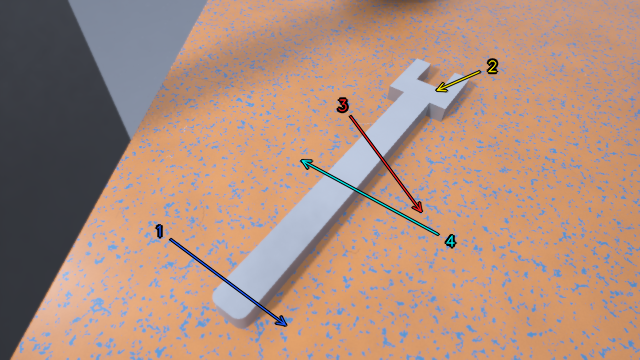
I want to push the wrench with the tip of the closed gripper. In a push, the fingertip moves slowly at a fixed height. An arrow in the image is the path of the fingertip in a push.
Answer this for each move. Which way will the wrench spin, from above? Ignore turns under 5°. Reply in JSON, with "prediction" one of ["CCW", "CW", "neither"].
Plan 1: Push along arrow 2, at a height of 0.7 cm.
{"prediction": "neither"}
